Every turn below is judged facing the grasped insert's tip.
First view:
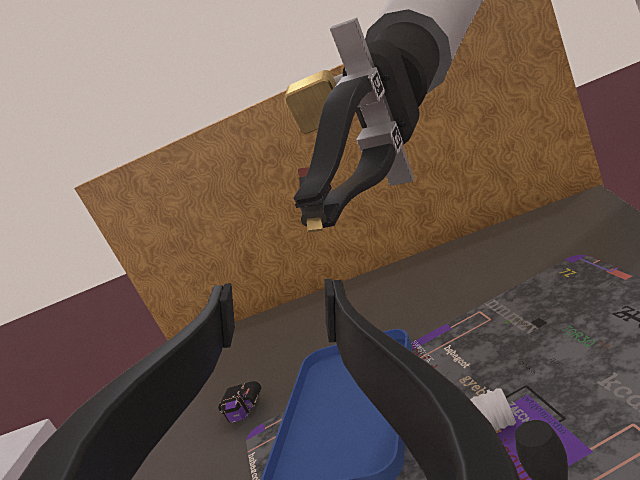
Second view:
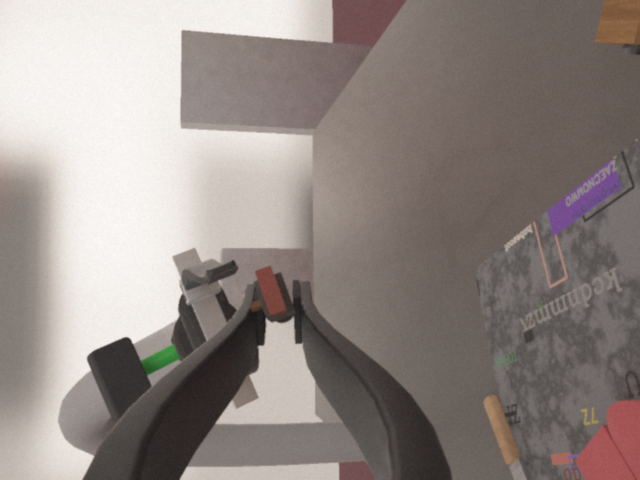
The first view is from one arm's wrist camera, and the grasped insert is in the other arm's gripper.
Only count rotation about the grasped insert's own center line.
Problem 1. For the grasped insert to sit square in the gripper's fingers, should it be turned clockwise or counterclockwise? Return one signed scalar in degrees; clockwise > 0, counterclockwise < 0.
-17
